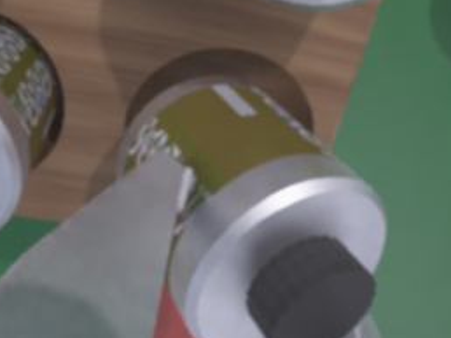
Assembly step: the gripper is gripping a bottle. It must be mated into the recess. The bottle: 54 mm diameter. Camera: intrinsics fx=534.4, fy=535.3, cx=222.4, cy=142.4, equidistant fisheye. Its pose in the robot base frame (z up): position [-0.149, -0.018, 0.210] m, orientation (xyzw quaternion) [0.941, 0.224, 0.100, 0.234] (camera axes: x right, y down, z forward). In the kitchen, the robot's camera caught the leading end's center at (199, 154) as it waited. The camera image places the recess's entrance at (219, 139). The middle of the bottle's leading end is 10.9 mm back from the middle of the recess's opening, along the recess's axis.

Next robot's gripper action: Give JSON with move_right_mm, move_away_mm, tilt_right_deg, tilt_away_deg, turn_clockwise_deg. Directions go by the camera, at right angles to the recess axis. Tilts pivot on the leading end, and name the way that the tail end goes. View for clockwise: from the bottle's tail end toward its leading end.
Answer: {"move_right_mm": 6.9, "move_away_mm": 1.8, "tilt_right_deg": -19, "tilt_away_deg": -5, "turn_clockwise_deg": 0}

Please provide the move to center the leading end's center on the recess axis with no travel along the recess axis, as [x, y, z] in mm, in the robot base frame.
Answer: [6.7, 2.3, 0.0]

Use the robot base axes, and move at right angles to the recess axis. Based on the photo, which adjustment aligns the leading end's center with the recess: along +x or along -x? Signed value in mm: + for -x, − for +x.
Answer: -6.7

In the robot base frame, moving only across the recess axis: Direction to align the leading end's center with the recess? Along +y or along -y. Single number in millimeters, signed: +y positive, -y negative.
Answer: 2.3

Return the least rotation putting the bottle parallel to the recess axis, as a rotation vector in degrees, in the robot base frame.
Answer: [7, -19, 0]

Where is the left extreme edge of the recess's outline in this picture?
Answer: (124, 151)

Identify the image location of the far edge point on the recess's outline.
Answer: (228, 216)

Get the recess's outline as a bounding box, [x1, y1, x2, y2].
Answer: [122, 48, 313, 217]

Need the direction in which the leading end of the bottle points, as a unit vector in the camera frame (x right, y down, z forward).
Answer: [-0.42, -0.48, 0.77]

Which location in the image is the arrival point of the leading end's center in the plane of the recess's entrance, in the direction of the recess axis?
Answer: (198, 137)
